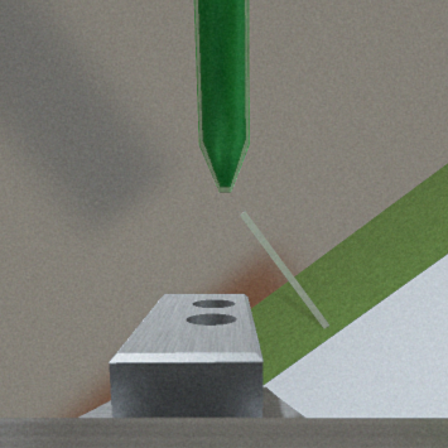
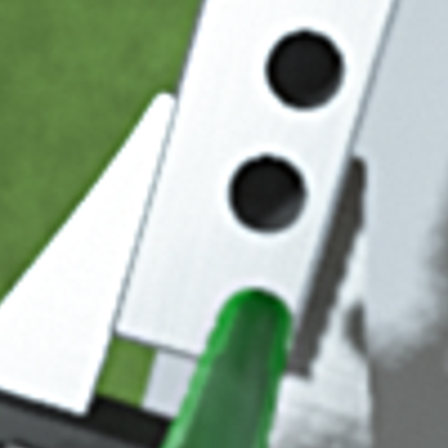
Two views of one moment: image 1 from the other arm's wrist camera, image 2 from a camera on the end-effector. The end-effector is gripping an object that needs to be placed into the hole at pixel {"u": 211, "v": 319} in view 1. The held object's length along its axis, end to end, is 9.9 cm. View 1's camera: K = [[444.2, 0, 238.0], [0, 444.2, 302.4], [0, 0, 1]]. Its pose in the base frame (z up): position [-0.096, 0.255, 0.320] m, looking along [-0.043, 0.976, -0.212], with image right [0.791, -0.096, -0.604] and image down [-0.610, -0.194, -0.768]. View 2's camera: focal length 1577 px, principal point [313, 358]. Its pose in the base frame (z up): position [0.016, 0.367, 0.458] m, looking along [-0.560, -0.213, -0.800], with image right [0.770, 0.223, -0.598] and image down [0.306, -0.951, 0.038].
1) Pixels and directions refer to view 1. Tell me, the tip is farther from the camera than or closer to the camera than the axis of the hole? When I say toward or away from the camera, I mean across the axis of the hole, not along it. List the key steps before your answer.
Tip at [225, 192], hole at [211, 319]
Gap along the axis ≈ 24.7 mm
Pushed straight in, it lands at [225, 330]
Its miss has a component of 11.5 px closer to the camera
Scale that way ≈ 1.25 px/mm
Offset = 11.5 / 1.25 = 9.2 mm
Answer: closer
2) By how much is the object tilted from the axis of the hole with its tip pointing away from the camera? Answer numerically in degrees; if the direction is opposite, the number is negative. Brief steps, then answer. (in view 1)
If it were straight, the object would be seen about 93° from end-on
It's seen about 87° from end-on
Its back end leans 93 - 87 = 6° closer to the camera, so its tip points farther from the camera
Answer: 6
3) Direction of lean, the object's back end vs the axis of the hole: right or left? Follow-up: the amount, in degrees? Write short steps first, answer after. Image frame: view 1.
Tip at [225, 192]
20 mm back along its center line: [222, 62]
If it were straight, that would be at [224, 66]
The difference has a component of 2.1 px left
At about 6.19 px/mm, that's 2.1 / 6.19 = 0.3 mm
Its back end leans asin(0.3 / 20) = 1° that way, so its tip points right
Answer: 1 degree left
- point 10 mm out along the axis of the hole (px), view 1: [211, 270]
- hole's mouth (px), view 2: [267, 194]
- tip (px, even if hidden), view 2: [260, 305]
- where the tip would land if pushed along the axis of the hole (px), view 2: [268, 269]
